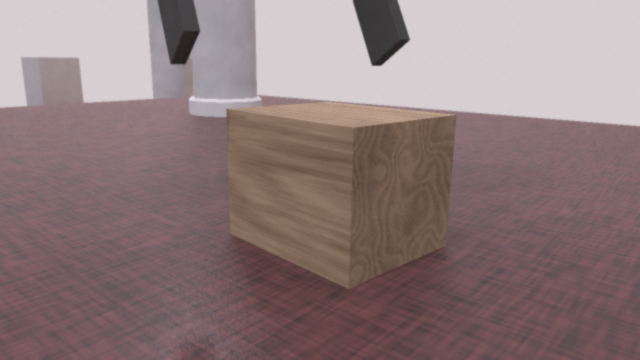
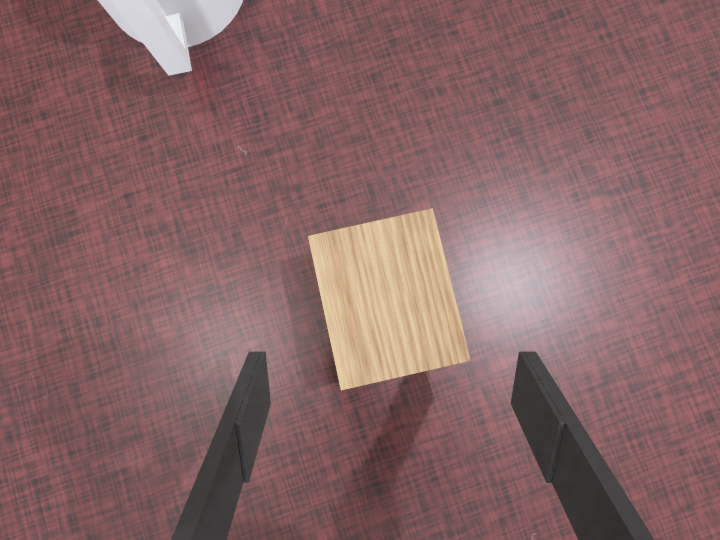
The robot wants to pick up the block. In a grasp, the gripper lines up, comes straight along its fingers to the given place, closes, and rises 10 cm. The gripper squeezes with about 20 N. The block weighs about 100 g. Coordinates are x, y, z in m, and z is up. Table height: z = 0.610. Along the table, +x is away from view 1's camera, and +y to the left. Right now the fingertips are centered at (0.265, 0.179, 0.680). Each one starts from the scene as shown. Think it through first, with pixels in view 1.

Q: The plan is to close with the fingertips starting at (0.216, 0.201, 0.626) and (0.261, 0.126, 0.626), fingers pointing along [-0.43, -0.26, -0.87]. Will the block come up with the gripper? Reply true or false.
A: Open fingertips: (229, 218) and (426, 187)
Their height above the table: 0.016 m
Way in: clear.
The fingers overlap it by 0.045 m from their tips.
Width at the pads: 0.060 m
Once gripped, the pads press on it head-on.
Weight: about 100 g
Center of mass: (336, 177)
The pads can hold that.
Answer: true

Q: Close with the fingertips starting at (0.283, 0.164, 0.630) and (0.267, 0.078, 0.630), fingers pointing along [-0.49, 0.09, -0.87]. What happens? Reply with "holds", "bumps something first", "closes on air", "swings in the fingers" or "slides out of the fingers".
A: Open fingertips: (334, 164) and (534, 174)
Their height above the table: 0.020 m
Way in: a finger hits the block at (328, 123).
Answer: bumps something first

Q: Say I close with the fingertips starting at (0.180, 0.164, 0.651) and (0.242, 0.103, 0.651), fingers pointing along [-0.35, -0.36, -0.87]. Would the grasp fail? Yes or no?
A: Open fingertips: (350, 169) and (503, 134)
Their height above the table: 0.041 m
Way in: clear.
The fingers overlap it by 0.016 m from their tips.
Width at the pads: 0.052 m
Once gripped, the pads press on it head-on.
Weight: about 100 g
Center of mass: (336, 177)
The pads can hold that.
Answer: No

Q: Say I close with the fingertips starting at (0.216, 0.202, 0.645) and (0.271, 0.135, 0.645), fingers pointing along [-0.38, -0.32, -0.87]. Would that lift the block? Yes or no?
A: Open fingertips: (222, 161) and (402, 137)
Their height above the table: 0.035 m
Way in: clear.
The fingers overlap it by 0.023 m from their tips.
Width at the pads: 0.055 m
Once gripped, the pads press on it head-on.
Weight: about 100 g
Center of mass: (336, 177)
The pads can hold that.
Answer: Yes

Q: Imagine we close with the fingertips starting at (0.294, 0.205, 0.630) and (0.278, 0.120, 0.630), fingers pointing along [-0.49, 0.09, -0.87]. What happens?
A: Open fingertips: (248, 160) and (432, 169)
Their height above the table: 0.020 m
Way in: clear.
The fingers overlap it by 0.007 m from their tips.
They only catch its edge, so the first finger pushes it aside.
Answer: A finger catches its edge, and pushes it aside.

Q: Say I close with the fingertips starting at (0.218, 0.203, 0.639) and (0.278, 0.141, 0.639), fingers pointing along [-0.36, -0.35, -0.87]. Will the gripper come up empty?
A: Open fingertips: (222, 179) and (387, 149)
Their height above the table: 0.029 m
Way in: clear.
The fingers overlap it by 0.028 m from their tips.
Width at the pads: 0.053 m
Once gripped, the pads press on it head-on.
Weight: about 100 g
Center of mass: (336, 177)
The pads can hold that.
Answer: No.
